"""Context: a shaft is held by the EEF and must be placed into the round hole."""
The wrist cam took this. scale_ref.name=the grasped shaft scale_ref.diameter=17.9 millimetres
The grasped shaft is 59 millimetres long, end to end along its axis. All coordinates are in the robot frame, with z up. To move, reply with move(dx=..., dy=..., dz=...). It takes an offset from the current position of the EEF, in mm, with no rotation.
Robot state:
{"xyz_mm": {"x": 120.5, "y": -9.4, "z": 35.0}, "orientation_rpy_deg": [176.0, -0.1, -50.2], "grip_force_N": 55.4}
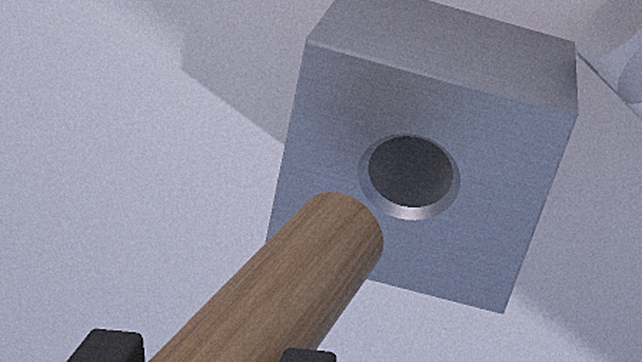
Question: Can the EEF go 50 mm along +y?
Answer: move(dx=0.0, dy=50.0, dz=0.0)

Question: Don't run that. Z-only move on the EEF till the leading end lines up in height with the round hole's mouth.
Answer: move(dx=0.0, dy=0.0, dz=-16.0)

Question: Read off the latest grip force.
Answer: 55.4 N
